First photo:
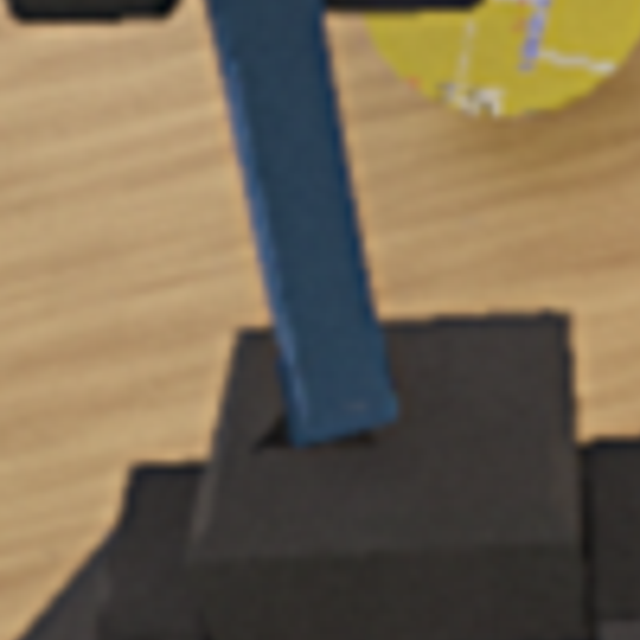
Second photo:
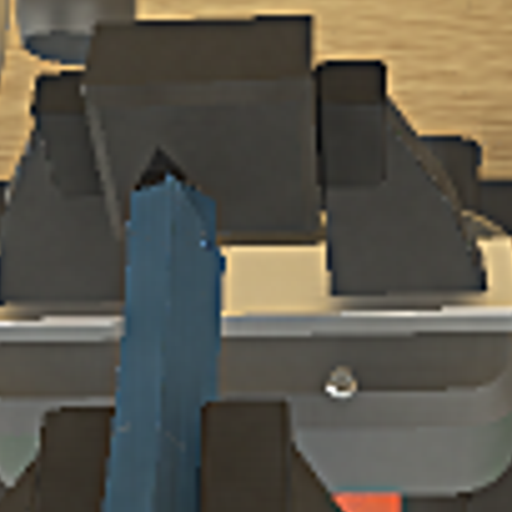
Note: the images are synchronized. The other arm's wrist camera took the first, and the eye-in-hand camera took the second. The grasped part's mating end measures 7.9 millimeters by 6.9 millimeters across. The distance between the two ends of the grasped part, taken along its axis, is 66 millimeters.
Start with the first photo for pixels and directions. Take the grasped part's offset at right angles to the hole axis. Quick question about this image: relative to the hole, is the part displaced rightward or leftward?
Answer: It's displaced rightward.
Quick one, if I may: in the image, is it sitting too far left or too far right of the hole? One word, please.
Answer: right
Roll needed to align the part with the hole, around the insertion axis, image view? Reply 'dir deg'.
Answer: cw 19
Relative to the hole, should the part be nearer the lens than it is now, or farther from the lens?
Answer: Farther
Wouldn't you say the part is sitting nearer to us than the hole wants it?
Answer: Yes
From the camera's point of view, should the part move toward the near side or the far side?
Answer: Toward the far side.
